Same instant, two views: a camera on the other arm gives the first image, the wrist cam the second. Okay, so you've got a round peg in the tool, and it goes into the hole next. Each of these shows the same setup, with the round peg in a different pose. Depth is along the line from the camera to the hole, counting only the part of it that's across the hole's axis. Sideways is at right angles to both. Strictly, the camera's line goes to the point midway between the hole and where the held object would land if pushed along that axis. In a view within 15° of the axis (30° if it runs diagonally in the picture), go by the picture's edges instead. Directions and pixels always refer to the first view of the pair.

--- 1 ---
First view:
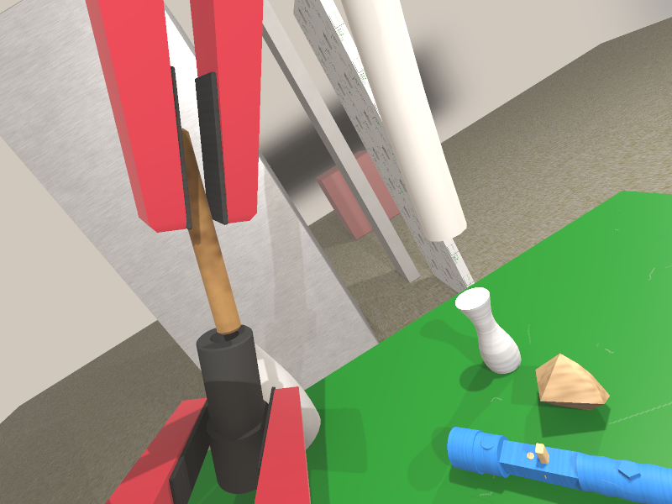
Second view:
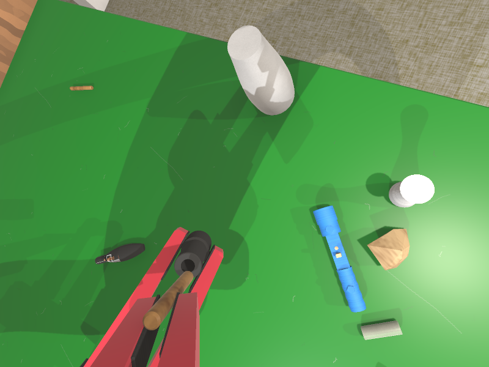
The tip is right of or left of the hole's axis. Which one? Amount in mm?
1.4 mm right
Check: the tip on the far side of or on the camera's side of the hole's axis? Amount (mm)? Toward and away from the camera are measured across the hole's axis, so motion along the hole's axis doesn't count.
3.9 mm to the camera's side
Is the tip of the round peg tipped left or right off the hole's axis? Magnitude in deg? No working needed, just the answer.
5 degrees right
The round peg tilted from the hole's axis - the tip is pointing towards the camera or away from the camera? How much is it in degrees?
6 degrees towards
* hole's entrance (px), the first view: (224, 335)
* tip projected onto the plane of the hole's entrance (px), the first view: (231, 341)
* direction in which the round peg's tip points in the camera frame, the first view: [0.20, 0.96, 0.18]
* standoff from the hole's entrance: 2.7 mm

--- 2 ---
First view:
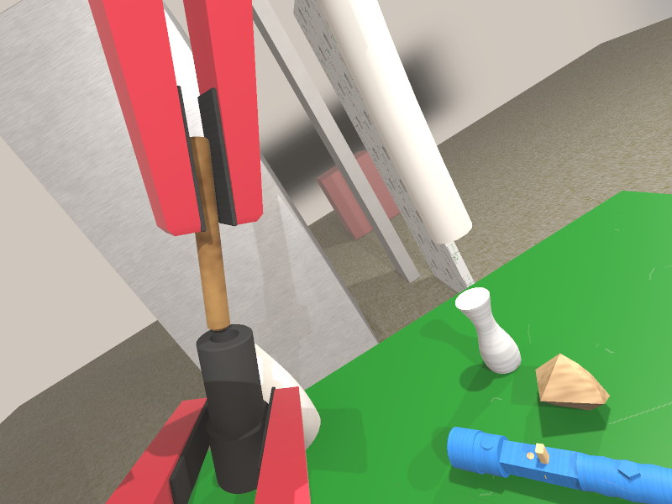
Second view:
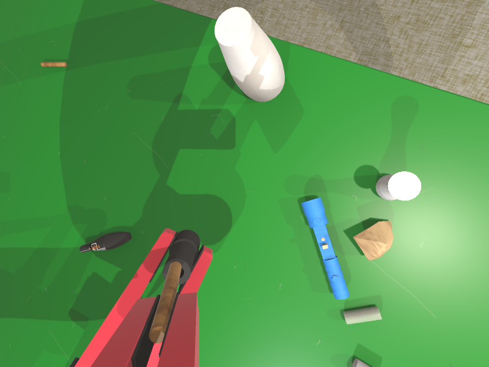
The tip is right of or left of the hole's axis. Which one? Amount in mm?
0.9 mm left
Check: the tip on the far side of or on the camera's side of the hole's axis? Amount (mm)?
3.5 mm to the far side
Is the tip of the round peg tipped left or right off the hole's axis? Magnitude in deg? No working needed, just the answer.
3 degrees left
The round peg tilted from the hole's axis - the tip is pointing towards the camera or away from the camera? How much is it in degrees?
1 degree towards
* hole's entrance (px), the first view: (224, 335)
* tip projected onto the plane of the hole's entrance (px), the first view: (219, 330)
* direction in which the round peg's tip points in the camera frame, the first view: [0.04, 0.98, 0.21]
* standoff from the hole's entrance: 1.0 mm

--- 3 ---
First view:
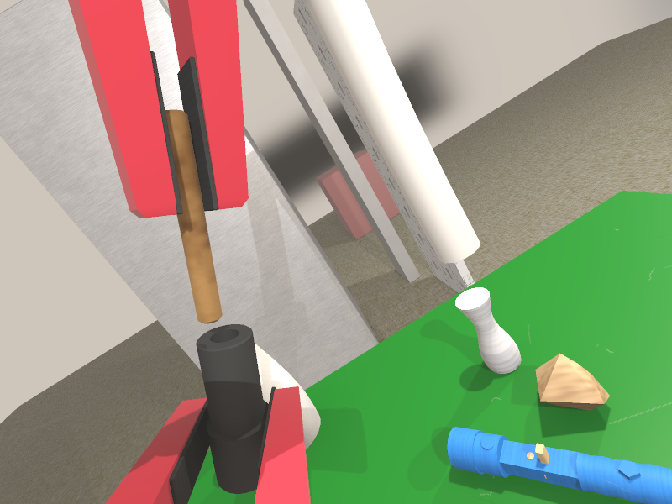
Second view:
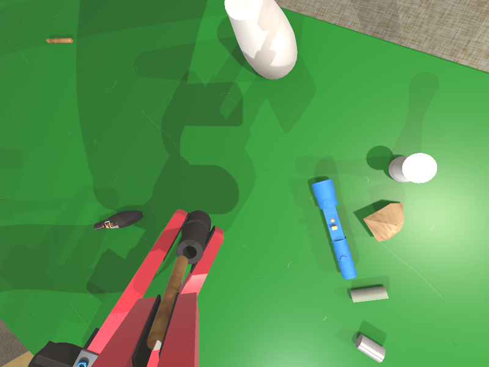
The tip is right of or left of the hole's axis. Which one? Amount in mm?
2.5 mm left
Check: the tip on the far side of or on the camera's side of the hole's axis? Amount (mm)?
1.5 mm to the camera's side
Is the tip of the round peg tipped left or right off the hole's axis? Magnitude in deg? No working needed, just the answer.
0 degrees
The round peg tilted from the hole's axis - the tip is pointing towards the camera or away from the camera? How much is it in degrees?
2 degrees away
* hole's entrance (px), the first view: (224, 335)
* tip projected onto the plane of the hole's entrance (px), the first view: (214, 340)
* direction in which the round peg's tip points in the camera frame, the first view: [0.07, 0.96, 0.28]
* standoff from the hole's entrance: 5.6 mm

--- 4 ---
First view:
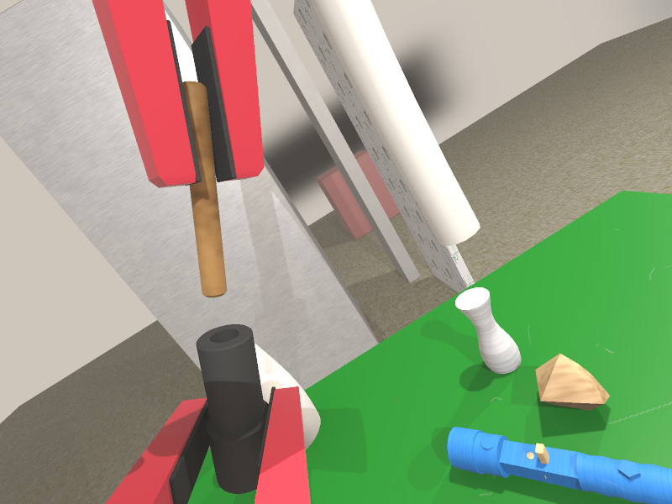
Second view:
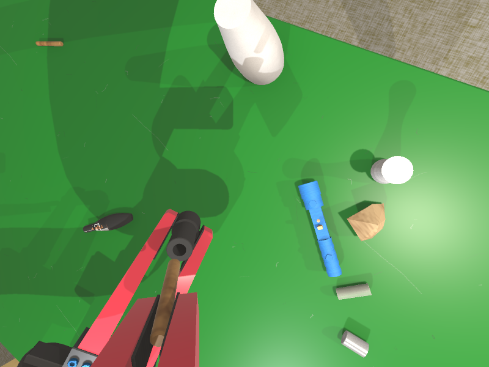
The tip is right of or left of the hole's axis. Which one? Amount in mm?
0.5 mm left
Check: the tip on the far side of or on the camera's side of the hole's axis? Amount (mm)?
1.4 mm to the camera's side
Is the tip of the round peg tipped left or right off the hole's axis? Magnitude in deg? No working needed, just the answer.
4 degrees left
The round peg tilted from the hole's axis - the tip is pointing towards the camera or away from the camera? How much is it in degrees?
1 degree towards
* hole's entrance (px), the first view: (224, 335)
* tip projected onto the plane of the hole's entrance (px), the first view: (222, 338)
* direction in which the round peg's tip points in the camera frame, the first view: [0.04, 0.98, 0.20]
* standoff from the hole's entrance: 11.4 mm

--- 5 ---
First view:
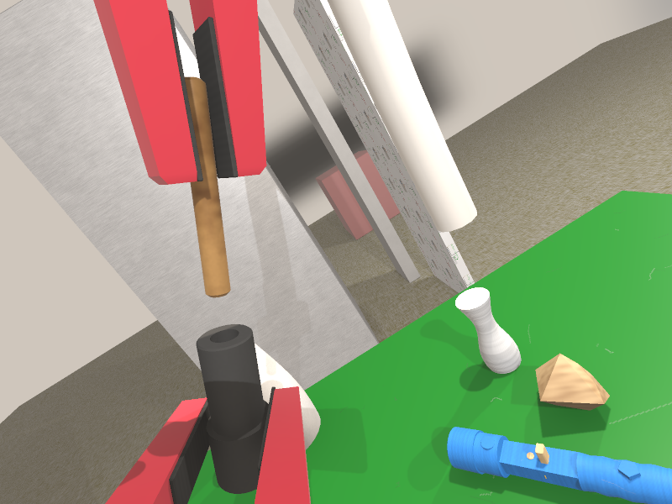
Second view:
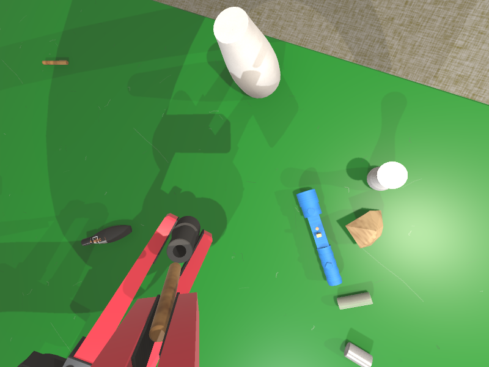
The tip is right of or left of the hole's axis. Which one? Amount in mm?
0.3 mm right
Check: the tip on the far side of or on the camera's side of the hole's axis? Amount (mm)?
3.1 mm to the camera's side
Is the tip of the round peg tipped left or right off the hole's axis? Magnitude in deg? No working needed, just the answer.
2 degrees left
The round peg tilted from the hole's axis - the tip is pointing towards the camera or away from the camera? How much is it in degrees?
2 degrees towards
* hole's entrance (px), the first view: (224, 335)
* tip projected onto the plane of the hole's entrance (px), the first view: (226, 340)
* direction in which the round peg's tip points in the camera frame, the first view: [0.06, 0.98, 0.20]
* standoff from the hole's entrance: 11.8 mm
